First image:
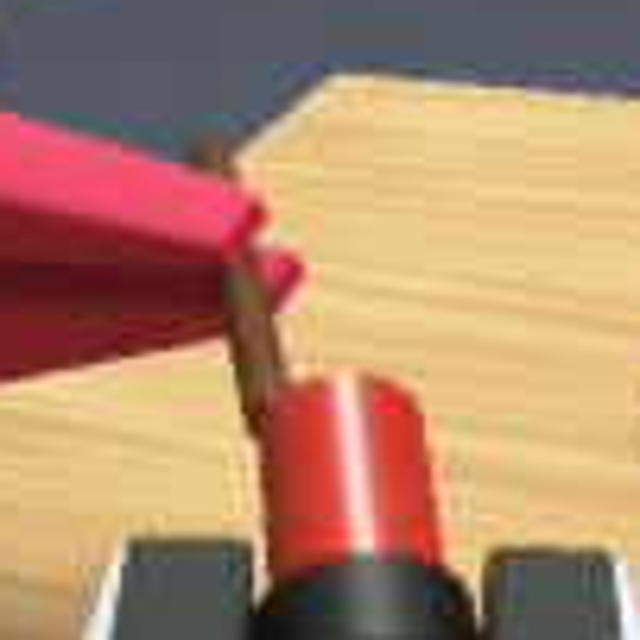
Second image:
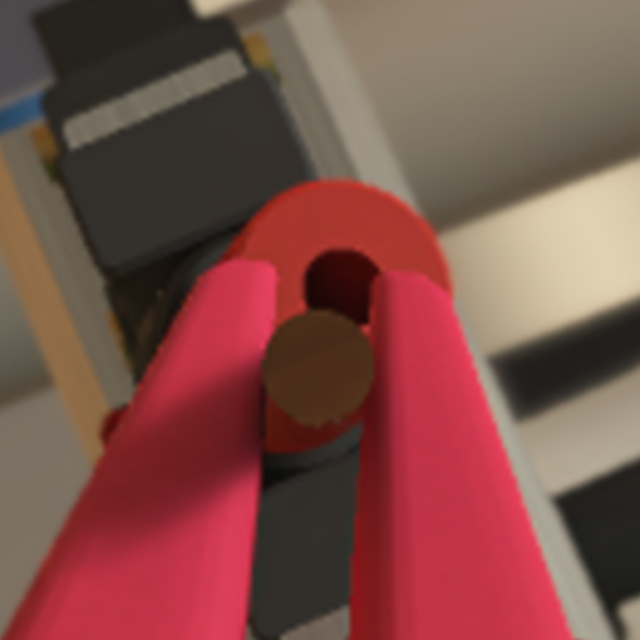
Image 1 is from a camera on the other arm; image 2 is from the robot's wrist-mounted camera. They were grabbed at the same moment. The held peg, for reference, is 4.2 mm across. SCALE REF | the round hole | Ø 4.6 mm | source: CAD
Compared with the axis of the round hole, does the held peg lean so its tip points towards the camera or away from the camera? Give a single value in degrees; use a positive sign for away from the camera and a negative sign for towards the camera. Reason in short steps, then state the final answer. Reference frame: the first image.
Tip at [272, 422]
30 mm back along its center line: [225, 222]
If it were straight, that would be at [249, 150]
The difference has a component of 60.7 px away from the camera
At about 7.96 px/mm, that's 60.7 / 7.96 = 7.6 mm
Its tail end leans asin(7.6 / 30) = 15° that way, so its tip points towards the camera
Answer: -15
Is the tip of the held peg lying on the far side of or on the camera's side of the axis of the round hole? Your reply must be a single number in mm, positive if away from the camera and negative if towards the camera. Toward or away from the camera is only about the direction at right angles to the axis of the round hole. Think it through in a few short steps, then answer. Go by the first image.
The first image: tip at [272, 422], round hole at [339, 421]
The second image: tip at [316, 386], round hole at [343, 289]
Let g be the gap along the axis, d the offset away from the first image's camera, and s the offset to the right in the first image
s ≈ -5.0 mm
In the first image it looks 0.5 mm out along the axis: 0.79 g - 0.62 d - 0.01 s = 0.5
In the second image it looks -4.5 mm out along the axis: 0.31 g - 0.85 d + 0.42 s = -4.5
Solving: g = 3.9 mm, d = 4.2 mm
Answer: 4.2
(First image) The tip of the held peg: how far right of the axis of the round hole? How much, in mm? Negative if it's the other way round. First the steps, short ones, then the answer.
Tip at [272, 422], round hole at [339, 421]
Gap along the axis ≈ 3.9 mm
Pushed straight in, it lands at [276, 463]
Its miss has a component of 67.2 px left
Scale that way ≈ 13.51 px/mm
Offset = 67.2 / 13.51 = 5.0 mm
Answer: -5.0
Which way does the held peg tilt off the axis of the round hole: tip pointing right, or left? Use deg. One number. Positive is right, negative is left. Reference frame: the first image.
5
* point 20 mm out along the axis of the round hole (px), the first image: [317, 226]
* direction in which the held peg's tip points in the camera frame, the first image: [0.16, 0.46, -0.87]
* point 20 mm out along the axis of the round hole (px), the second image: [438, 196]
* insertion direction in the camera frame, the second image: [-0.23, 0.22, 0.95]
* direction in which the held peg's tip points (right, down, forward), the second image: [-0.01, 0.05, 1.00]
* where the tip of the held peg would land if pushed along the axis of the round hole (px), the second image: [300, 400]
